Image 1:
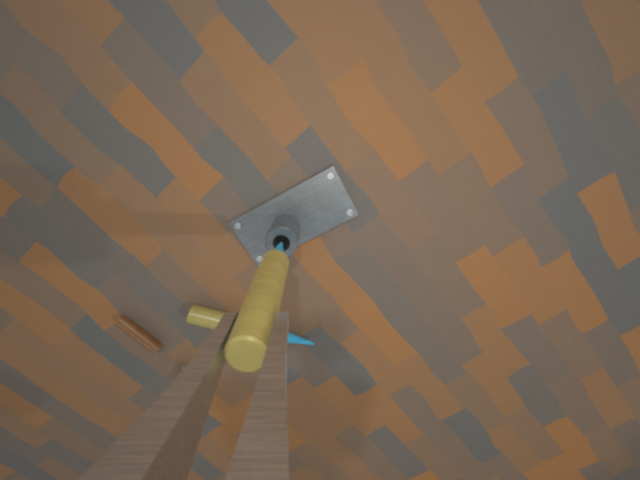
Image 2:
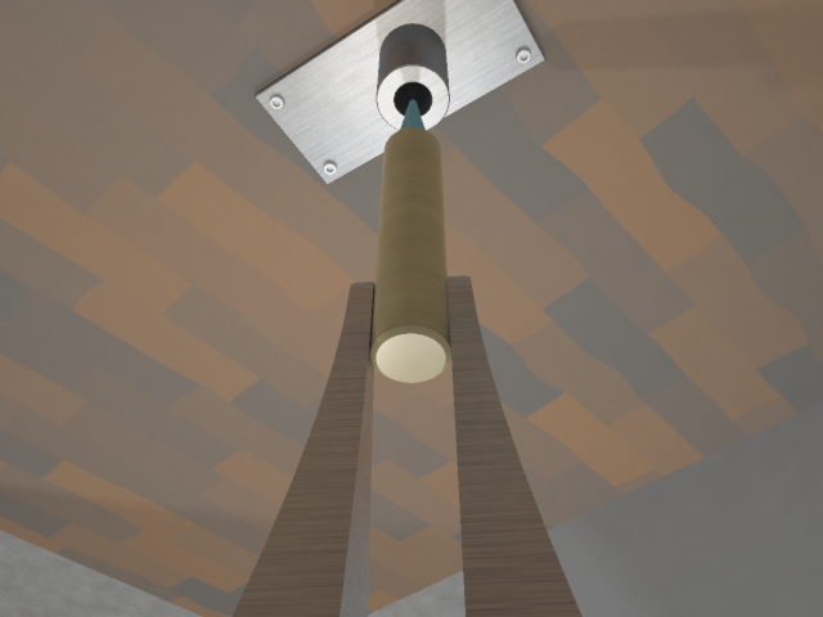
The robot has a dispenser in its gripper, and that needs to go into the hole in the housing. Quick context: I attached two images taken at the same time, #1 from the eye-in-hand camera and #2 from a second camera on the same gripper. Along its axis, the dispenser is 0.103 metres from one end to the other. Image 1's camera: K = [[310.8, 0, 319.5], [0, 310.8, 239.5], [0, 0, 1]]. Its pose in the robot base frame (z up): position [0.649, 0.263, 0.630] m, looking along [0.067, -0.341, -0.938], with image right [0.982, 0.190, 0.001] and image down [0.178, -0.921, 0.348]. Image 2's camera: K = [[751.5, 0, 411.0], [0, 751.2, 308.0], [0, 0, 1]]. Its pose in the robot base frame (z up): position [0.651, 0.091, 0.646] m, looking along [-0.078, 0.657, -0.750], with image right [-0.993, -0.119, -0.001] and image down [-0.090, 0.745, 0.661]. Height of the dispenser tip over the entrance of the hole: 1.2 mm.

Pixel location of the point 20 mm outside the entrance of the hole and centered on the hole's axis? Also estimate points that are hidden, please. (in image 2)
[413, 134]
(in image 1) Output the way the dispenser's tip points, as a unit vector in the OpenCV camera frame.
[-0.01, -0.35, 0.94]
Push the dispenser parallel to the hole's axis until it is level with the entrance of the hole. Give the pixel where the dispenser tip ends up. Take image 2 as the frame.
[412, 101]
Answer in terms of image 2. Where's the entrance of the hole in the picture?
[413, 100]
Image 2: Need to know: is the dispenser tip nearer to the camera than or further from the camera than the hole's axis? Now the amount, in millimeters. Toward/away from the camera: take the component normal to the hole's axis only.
0 mm
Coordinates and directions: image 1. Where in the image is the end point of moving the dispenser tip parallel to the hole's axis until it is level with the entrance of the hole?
[281, 242]
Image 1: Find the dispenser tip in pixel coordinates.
[281, 243]
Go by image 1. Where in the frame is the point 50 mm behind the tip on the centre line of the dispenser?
[269, 280]
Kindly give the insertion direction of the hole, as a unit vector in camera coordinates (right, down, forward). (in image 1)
[0.00, -0.35, 0.94]
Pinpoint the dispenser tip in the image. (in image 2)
[412, 102]
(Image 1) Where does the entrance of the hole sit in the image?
[281, 243]
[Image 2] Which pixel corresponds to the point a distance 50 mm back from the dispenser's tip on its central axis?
[412, 199]
